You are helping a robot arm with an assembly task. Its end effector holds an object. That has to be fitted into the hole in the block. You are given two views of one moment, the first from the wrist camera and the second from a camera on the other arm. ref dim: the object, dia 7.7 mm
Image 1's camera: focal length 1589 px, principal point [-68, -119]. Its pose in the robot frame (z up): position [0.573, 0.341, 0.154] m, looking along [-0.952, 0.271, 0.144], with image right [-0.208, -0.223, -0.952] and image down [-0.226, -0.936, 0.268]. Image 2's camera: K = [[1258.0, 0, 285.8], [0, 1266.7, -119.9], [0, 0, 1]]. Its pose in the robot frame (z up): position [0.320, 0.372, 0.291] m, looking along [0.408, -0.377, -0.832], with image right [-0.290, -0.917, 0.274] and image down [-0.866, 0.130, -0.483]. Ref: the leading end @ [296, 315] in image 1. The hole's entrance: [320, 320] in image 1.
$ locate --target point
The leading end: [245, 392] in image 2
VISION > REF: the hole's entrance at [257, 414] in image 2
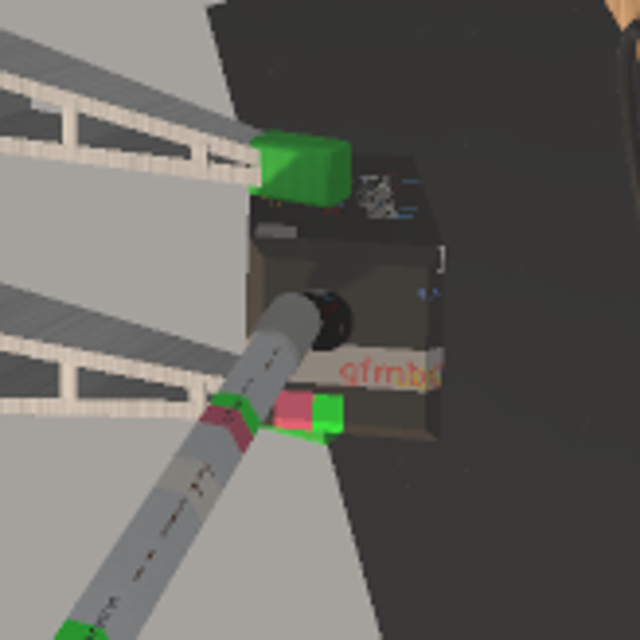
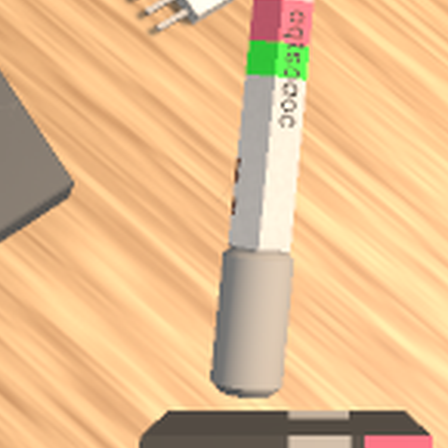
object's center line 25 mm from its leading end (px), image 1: [248, 391]
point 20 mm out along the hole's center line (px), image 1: [324, 370]
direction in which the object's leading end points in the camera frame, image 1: [0.45, -0.16, 0.88]
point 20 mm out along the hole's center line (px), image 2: [258, 222]
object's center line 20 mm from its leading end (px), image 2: [264, 196]
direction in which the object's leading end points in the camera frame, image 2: [-0.10, 0.98, -0.19]
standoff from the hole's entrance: 1.9 mm
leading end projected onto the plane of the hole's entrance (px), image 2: [244, 412]
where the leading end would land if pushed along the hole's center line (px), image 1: [296, 311]
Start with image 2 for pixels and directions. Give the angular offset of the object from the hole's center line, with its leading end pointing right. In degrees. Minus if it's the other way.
-5
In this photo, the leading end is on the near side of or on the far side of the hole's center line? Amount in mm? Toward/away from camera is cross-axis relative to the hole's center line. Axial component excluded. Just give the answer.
3.5 mm to the near side
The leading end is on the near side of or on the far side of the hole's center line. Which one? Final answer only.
near side
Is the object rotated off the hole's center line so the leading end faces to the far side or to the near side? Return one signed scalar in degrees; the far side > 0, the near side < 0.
15
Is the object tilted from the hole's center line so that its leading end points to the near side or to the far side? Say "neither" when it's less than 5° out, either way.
far side
